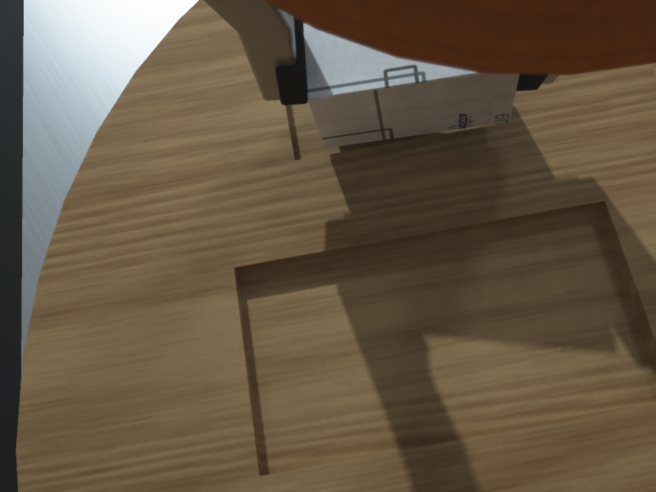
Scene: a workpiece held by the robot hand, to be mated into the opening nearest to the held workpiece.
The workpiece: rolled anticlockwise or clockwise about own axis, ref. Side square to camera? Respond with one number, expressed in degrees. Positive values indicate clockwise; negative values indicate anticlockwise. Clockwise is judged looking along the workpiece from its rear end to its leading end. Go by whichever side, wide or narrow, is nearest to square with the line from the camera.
-2
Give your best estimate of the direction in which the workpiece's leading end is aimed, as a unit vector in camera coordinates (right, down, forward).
[0.17, 0.31, 0.93]
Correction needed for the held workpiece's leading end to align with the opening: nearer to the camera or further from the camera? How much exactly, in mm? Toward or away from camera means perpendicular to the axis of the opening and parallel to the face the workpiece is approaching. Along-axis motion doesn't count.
further, 3.7 mm
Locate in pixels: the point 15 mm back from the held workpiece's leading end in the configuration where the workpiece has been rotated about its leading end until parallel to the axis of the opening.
(416, 61)
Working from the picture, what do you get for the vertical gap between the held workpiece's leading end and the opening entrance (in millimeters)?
4.2 mm
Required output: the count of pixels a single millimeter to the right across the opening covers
4.0
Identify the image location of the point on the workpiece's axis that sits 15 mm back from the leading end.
(408, 64)
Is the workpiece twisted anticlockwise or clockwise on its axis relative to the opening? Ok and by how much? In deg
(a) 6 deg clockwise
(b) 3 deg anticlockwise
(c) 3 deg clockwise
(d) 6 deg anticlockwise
a
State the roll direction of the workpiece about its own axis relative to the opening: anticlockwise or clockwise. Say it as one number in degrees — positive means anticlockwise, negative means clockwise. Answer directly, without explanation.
-6
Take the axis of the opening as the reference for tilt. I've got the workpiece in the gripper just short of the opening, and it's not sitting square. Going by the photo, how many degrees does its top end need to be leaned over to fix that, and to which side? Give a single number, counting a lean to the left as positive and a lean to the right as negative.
-6°
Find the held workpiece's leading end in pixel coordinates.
(411, 100)
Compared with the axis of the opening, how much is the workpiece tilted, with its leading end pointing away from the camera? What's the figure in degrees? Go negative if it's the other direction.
+3
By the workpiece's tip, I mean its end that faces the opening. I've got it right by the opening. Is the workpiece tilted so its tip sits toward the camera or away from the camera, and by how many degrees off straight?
Tip away from the camera, 3°
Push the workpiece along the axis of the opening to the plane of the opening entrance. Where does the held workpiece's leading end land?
(410, 110)
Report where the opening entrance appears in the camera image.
(386, 96)
